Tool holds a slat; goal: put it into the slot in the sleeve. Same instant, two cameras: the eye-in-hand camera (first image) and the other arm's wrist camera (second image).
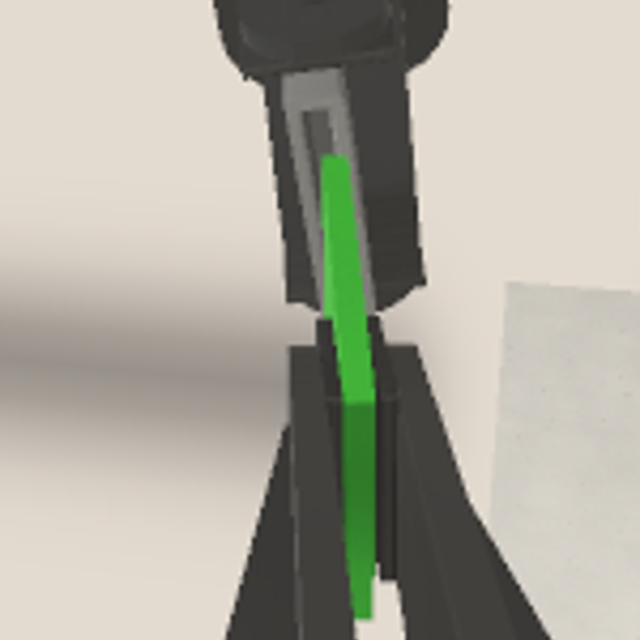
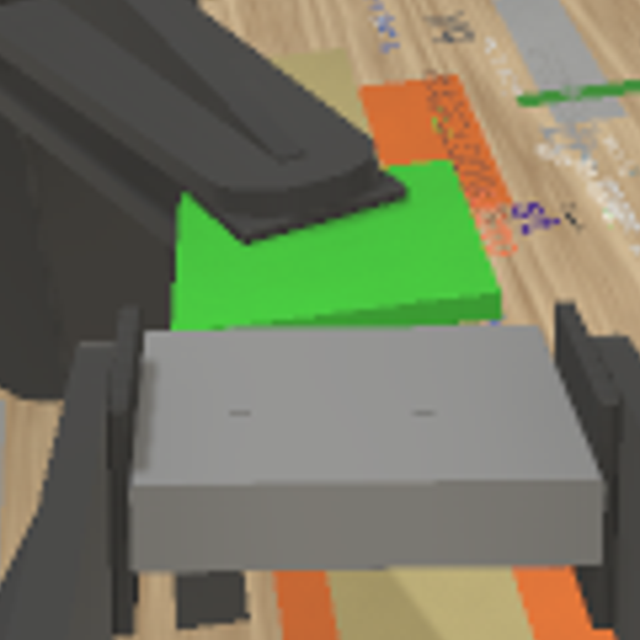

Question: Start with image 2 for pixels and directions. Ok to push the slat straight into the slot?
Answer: No. Roll the slat 7° counterclockwise, as seen from its rear end. Then slide it straight in.
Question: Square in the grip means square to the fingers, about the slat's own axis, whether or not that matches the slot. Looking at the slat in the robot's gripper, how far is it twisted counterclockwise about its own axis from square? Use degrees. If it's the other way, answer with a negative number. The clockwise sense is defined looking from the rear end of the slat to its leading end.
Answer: +1
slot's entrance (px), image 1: [332, 214]
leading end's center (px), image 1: [335, 258]
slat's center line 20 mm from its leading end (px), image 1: [347, 384]
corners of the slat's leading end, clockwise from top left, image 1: [322, 154], [347, 153], [348, 353], [325, 354]
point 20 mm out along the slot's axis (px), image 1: [342, 330]
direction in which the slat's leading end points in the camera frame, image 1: [-0.02, -0.48, 0.88]
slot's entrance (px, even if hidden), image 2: [343, 365]
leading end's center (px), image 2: [337, 325]
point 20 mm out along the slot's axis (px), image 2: [329, 275]
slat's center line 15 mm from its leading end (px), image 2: [328, 263]
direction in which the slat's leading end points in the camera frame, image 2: [0.01, 0.18, -0.98]
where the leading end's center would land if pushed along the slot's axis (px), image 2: [343, 364]
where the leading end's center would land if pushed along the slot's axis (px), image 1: [331, 214]
